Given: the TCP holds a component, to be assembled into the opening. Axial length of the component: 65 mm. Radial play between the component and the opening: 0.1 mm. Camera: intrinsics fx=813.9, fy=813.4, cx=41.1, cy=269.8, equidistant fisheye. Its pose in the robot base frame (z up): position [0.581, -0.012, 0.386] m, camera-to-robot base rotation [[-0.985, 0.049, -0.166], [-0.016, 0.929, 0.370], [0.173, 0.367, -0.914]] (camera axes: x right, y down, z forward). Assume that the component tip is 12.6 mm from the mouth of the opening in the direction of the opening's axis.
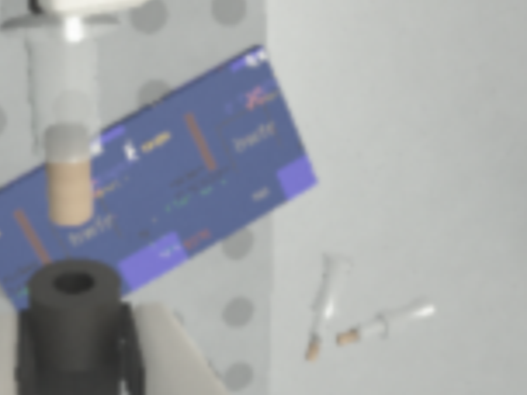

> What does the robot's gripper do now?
It's lined up and straight, so push it straight in.

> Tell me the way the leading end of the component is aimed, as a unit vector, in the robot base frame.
[-0.11, 0.98, -0.16]

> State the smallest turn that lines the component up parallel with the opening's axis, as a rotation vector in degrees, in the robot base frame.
[0, 0, 0]

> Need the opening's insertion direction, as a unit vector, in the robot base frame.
[-0.11, 0.98, -0.16]

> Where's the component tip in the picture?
(70, 215)

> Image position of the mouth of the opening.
(74, 282)

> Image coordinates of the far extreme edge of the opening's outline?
(73, 271)

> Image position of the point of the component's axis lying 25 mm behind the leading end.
(62, 64)

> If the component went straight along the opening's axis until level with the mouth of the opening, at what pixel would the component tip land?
(74, 282)

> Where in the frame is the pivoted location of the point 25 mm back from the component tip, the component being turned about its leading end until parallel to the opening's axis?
(61, 64)

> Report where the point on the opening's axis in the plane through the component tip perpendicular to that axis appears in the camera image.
(70, 215)

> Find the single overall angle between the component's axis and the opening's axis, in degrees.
0°
